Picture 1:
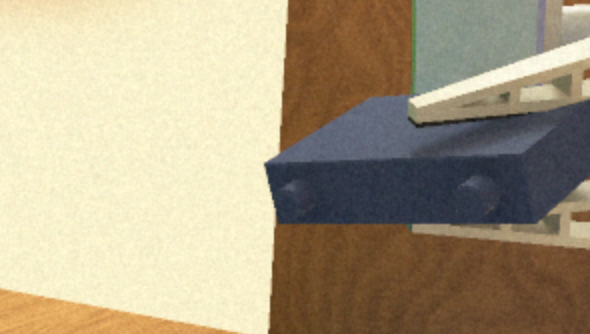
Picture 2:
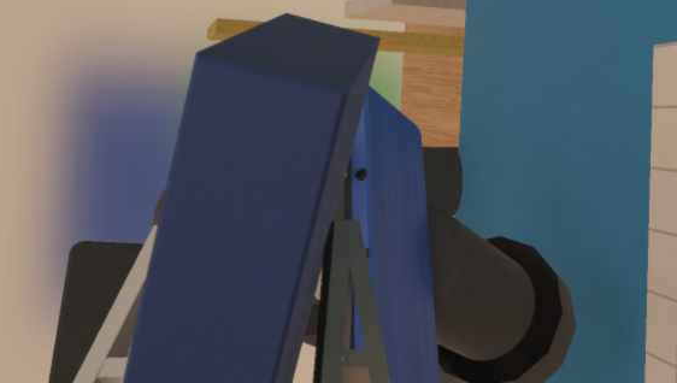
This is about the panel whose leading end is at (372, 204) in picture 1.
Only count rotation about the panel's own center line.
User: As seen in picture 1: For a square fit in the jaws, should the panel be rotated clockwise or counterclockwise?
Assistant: clockwise
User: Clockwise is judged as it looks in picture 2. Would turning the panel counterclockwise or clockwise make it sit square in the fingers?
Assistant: counterclockwise
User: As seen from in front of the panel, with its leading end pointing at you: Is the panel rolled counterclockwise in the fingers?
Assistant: yes
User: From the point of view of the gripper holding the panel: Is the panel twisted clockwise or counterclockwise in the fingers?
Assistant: clockwise
